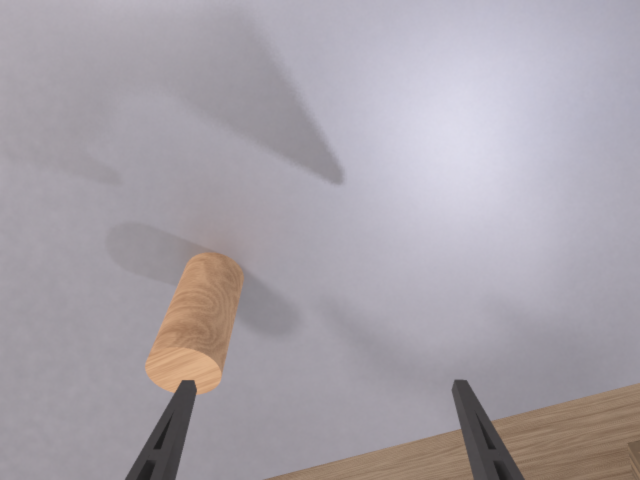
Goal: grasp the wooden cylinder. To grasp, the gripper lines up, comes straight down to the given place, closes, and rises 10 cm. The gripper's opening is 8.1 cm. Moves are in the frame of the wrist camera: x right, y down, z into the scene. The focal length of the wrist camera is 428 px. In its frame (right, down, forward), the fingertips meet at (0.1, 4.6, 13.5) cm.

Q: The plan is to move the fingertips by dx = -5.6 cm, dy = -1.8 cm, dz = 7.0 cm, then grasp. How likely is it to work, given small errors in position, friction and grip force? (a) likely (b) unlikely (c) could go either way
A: a
